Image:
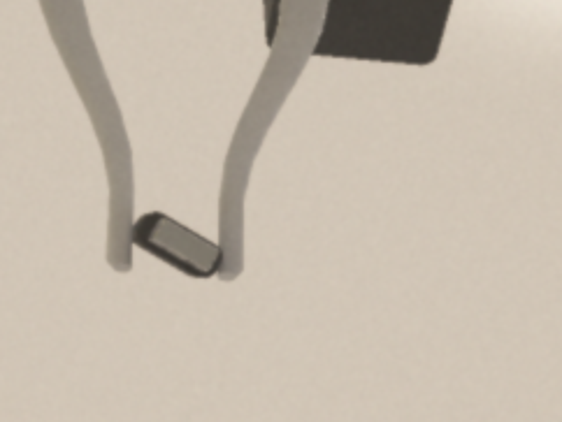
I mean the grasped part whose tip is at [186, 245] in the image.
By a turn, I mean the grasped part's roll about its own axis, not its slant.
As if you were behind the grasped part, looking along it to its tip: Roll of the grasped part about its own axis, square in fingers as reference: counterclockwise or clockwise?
counterclockwise

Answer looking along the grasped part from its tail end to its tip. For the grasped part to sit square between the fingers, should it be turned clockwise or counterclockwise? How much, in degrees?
25 degrees clockwise

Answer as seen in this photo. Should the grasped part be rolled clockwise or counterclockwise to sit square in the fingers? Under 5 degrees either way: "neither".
counterclockwise

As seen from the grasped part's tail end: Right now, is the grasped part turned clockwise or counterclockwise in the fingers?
counterclockwise
